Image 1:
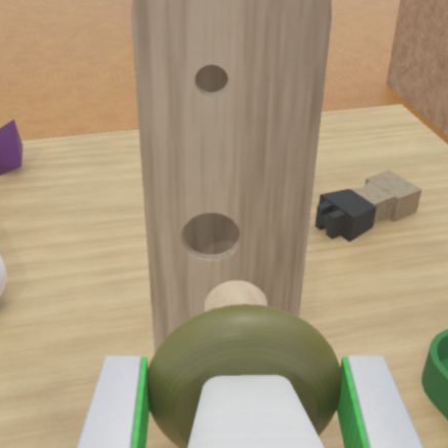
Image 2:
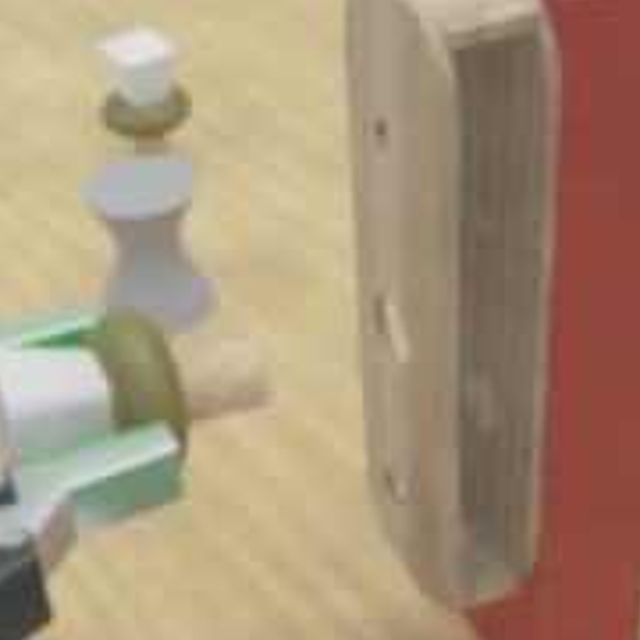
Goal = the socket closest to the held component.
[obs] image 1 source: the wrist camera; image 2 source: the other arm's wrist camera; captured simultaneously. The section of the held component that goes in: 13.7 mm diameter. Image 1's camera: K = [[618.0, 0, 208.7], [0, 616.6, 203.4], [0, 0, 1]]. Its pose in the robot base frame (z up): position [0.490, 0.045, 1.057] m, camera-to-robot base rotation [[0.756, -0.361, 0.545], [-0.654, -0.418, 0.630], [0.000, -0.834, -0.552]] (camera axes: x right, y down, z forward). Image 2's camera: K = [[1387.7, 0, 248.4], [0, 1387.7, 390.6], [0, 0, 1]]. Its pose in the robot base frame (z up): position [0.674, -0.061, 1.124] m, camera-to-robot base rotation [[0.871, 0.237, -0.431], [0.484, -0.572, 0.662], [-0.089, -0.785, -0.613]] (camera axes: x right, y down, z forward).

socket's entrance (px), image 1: (211,237)
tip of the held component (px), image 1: (235,305)
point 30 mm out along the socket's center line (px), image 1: (211,318)
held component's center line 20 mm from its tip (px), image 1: (241,369)
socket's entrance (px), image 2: (390,332)
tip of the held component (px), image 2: (258,371)
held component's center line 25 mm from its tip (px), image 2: (133,399)
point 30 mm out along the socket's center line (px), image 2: (250,373)
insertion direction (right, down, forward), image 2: [0.94, -0.28, 0.22]
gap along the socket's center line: 29.8 mm
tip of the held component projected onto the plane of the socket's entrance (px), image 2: (400,330)
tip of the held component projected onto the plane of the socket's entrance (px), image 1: (231,225)

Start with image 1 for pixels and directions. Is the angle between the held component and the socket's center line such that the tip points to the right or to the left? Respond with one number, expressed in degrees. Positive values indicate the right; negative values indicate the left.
-1

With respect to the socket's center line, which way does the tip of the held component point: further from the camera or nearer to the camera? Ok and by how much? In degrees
6° further

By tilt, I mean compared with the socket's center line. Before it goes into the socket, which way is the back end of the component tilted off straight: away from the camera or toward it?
The back end is tilted 6° toward the camera.

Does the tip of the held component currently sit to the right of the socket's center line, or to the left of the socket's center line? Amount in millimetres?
5.3 mm right

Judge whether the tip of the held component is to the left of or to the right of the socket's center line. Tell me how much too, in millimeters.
5.3 mm right

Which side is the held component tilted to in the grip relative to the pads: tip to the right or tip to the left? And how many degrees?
1° left

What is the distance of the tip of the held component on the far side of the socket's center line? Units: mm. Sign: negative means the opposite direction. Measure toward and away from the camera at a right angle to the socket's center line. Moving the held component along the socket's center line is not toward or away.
-3.7

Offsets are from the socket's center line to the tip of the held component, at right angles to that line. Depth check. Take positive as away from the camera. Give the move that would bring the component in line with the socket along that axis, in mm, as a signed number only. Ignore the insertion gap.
+3.7

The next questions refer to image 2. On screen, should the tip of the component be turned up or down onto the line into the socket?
up

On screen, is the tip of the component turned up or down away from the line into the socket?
down

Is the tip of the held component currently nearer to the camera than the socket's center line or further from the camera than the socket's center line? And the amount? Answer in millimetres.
6.5 mm nearer

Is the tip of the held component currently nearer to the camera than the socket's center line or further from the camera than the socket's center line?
nearer
